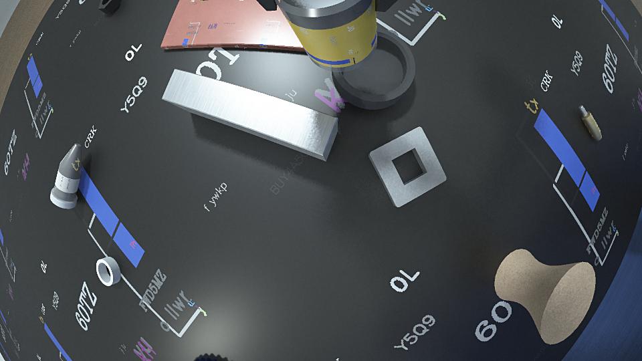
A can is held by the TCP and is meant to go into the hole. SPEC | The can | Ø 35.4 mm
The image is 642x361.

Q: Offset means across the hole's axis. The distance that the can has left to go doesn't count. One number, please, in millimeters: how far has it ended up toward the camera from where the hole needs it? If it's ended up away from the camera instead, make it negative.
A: +10.1 mm
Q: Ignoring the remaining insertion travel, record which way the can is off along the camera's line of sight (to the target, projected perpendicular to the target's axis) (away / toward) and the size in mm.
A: Toward, 10.1 mm
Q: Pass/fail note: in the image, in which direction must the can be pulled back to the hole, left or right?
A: Right
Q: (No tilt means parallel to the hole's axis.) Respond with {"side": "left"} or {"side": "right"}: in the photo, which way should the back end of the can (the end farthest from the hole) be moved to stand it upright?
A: {"side": "right"}
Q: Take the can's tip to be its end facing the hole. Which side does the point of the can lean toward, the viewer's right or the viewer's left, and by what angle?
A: The viewer's right, 9°
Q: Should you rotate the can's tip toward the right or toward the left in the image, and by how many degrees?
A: Toward the left, 9°
